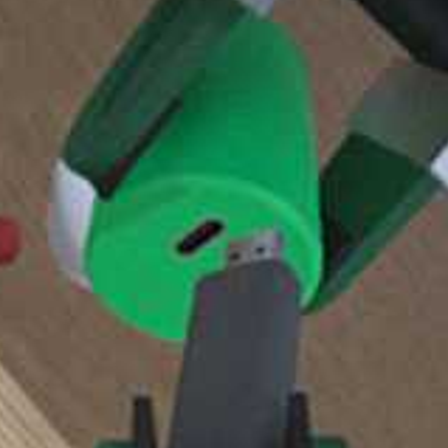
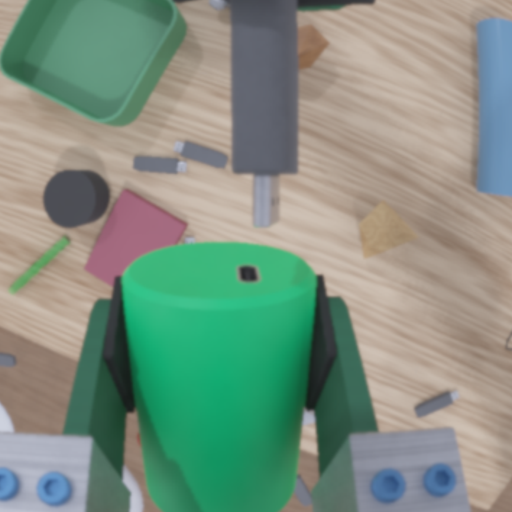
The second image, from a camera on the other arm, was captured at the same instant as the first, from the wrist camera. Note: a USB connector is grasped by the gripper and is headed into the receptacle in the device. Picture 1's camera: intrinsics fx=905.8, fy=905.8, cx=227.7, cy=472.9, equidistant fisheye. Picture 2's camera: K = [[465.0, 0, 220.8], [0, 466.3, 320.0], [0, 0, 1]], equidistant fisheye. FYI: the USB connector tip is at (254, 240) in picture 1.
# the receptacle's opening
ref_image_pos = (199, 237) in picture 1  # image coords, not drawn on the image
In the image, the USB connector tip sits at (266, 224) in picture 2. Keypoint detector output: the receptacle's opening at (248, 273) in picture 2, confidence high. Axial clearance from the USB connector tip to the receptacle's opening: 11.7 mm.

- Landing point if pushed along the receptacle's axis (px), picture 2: (264, 302)
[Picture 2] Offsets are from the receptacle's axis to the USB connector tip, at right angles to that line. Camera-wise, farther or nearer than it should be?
Nearer
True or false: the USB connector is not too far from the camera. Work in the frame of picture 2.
True
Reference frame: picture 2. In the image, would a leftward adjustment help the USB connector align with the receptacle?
Yes
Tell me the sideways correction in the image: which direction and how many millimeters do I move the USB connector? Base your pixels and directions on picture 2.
Left, 2.7 mm
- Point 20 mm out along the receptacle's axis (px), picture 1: (191, 343)
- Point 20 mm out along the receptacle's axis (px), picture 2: (249, 157)
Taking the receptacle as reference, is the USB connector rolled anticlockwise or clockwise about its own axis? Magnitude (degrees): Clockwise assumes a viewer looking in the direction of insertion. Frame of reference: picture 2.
Clockwise, 19°
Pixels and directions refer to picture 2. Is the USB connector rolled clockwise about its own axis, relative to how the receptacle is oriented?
Yes
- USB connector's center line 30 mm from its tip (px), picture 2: (265, 14)
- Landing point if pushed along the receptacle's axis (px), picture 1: (255, 181)
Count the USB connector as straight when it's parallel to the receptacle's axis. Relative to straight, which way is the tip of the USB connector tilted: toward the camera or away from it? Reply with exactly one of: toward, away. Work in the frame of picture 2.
toward
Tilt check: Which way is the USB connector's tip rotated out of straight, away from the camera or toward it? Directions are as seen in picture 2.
The tip is rotated 7° toward the camera.
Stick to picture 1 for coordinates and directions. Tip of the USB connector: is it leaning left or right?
Right.
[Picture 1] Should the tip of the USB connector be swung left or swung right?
It should be swung left.
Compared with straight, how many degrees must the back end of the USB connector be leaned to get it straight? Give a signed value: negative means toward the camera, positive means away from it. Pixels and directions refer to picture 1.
-5°
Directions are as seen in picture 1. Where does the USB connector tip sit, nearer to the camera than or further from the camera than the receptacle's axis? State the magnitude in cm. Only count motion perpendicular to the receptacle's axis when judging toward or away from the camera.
Nearer, 1.09 cm
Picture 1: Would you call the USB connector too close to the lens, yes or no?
Yes
